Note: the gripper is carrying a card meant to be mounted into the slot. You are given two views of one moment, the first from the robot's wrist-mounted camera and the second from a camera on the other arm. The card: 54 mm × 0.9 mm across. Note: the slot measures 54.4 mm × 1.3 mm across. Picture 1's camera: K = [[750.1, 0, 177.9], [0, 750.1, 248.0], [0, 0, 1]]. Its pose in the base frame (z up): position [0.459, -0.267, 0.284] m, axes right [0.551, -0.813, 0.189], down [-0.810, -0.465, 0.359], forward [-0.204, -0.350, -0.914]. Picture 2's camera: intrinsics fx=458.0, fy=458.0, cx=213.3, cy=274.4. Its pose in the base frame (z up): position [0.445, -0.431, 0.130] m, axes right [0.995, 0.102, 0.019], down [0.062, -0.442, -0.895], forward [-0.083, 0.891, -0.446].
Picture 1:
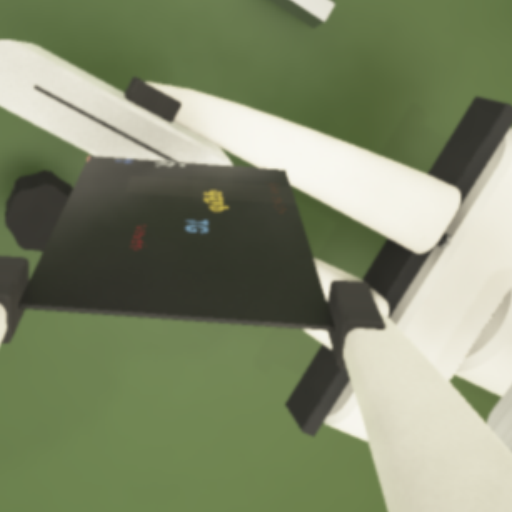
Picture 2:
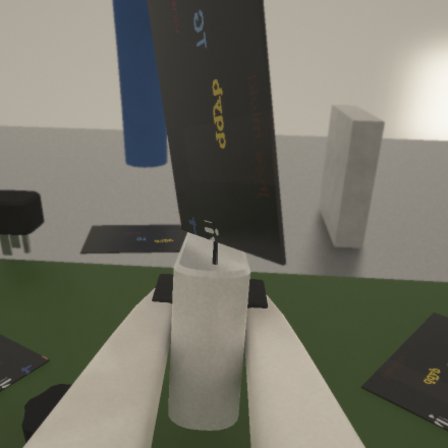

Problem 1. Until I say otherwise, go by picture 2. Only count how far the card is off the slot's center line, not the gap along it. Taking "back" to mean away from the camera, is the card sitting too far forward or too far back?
too far forward
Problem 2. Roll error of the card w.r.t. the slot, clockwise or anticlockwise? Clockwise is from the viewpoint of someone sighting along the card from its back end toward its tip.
anticlockwise
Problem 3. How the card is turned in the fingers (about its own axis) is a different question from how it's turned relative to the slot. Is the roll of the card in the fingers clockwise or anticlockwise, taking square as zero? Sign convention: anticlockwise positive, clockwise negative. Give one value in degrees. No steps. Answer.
0
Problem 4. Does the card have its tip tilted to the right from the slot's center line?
yes
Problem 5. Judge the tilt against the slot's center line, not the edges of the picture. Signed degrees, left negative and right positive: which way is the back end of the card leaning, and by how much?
-11°
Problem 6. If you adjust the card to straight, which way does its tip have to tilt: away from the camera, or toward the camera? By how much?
Toward the camera, 2 degrees
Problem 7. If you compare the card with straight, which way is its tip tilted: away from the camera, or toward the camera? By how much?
Away from the camera, 2 degrees
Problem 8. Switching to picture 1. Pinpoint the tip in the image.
(187, 163)
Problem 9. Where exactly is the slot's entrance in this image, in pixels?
(123, 134)
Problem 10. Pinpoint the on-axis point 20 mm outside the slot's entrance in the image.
(119, 141)
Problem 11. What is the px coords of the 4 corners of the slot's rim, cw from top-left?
(38, 86), (207, 176), (205, 180), (36, 90)
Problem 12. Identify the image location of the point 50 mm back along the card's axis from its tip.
(182, 235)
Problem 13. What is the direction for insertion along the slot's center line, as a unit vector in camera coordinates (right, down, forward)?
[-0.03, -0.24, 0.97]
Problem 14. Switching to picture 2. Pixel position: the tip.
(222, 243)
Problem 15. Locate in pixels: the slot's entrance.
(215, 242)
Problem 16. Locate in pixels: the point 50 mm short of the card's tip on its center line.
(192, 9)
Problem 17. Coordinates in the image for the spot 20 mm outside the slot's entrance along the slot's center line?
(220, 168)
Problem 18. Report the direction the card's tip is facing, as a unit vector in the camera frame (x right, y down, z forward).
[0.13, 0.95, 0.28]
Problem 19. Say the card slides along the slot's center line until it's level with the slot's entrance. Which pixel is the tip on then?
(221, 257)
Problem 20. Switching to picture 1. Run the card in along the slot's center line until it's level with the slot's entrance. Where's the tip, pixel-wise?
(186, 162)
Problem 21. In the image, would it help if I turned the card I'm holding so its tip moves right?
No
